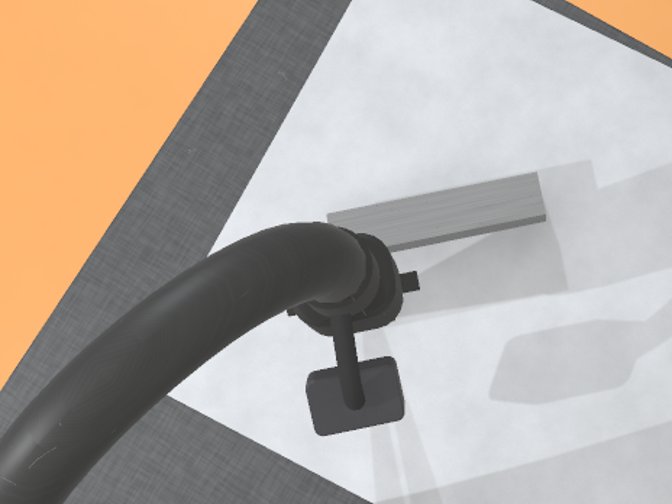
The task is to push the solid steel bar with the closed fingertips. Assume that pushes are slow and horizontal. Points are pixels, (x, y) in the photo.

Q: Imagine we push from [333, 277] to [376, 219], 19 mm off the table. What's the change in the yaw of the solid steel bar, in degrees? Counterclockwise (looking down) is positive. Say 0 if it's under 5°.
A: -22
